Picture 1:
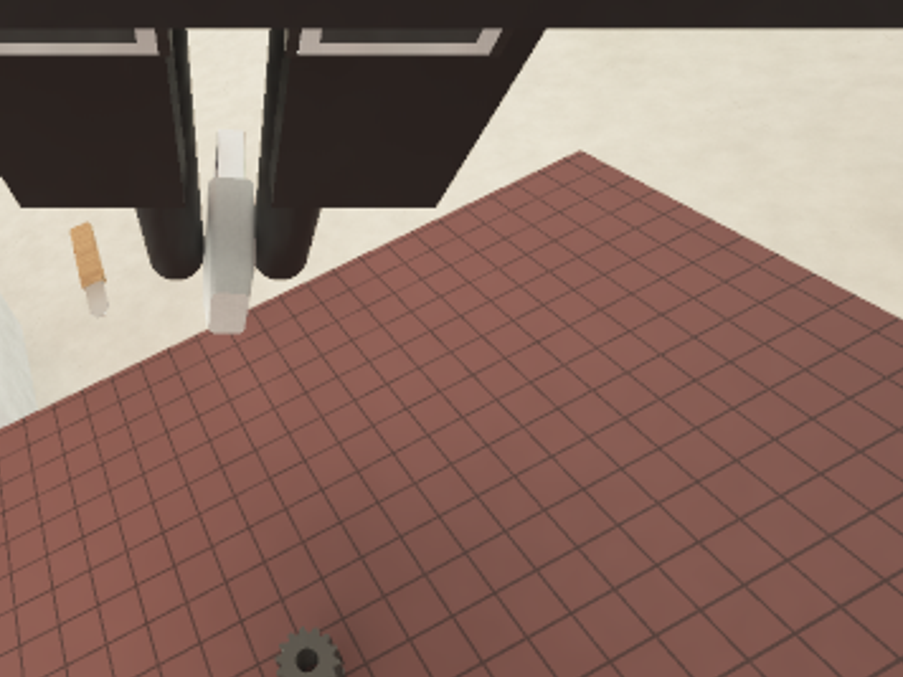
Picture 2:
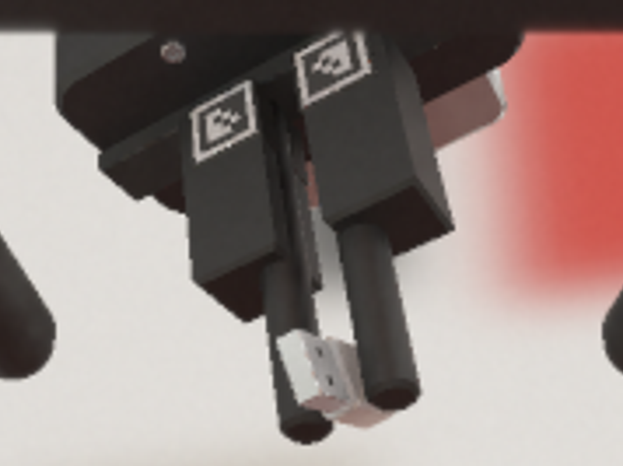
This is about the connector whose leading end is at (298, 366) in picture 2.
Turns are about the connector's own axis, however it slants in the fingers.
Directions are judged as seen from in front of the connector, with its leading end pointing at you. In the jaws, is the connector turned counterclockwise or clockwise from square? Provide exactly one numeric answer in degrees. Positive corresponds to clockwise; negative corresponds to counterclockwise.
-5

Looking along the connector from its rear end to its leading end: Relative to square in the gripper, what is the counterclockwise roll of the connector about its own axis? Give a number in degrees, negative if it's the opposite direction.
-5

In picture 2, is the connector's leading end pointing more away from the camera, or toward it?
Toward
